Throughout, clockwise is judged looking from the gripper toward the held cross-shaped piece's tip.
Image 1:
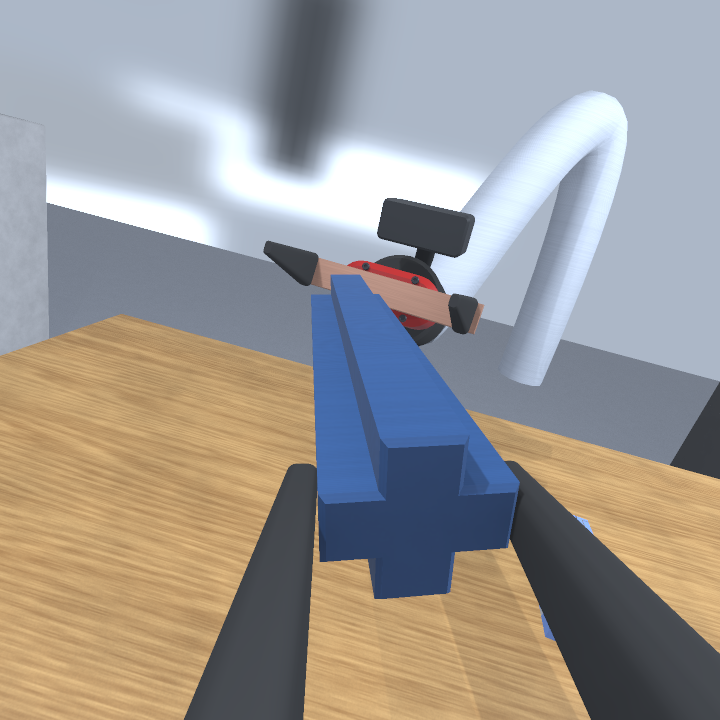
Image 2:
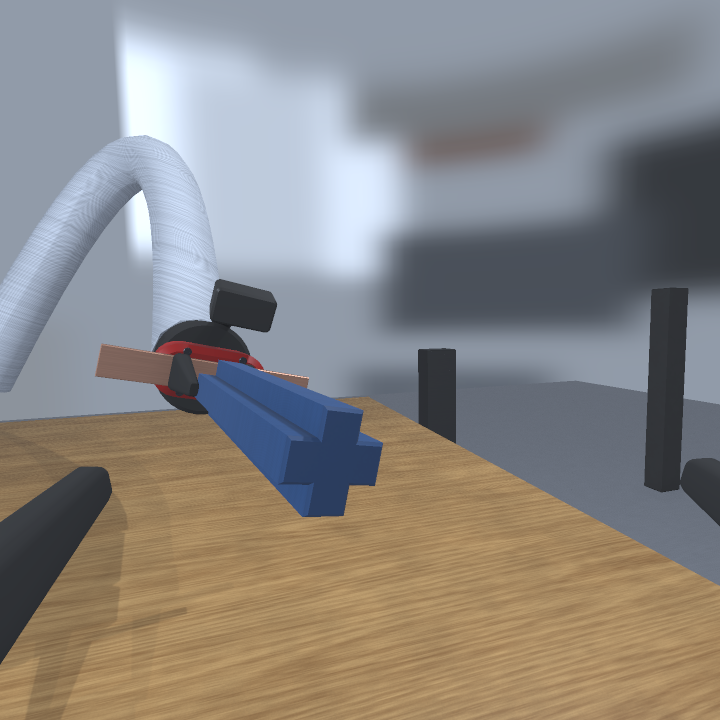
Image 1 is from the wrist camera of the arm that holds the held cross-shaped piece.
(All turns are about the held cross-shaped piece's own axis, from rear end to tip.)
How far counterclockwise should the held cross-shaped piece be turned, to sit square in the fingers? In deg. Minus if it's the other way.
0
